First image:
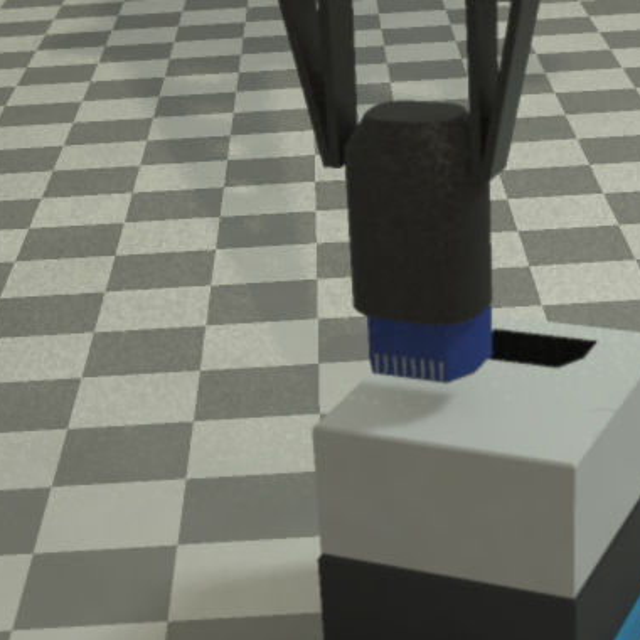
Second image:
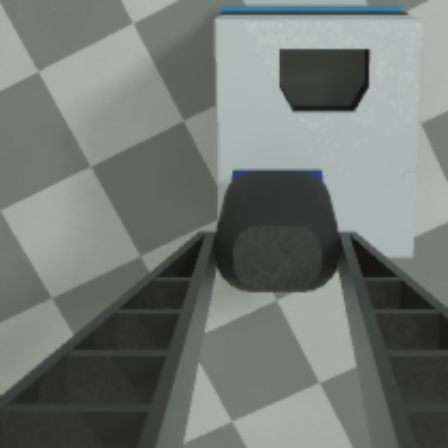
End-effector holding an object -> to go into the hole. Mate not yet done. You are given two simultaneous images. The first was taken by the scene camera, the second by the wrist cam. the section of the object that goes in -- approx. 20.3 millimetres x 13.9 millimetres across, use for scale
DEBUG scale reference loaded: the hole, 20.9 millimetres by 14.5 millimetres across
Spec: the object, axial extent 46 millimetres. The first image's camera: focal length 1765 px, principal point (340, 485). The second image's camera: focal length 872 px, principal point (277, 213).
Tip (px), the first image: (424, 363)
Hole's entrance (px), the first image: (533, 348)
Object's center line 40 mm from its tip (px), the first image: (416, 143)
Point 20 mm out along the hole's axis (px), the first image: (532, 248)
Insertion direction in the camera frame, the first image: [0.06, 0.89, 0.46]
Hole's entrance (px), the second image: (324, 81)
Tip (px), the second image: (277, 197)
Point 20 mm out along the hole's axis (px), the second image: (329, 91)
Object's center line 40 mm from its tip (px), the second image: (277, 248)
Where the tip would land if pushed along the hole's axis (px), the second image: (277, 191)
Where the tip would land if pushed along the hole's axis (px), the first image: (426, 397)

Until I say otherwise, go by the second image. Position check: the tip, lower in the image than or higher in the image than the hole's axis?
Lower

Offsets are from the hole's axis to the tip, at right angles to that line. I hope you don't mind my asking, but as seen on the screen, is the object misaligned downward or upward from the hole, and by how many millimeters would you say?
Downward, 26.5 mm

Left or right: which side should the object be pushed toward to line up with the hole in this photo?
right

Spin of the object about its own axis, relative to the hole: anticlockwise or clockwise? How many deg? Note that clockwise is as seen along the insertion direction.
0°

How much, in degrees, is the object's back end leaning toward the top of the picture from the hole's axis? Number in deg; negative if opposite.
0
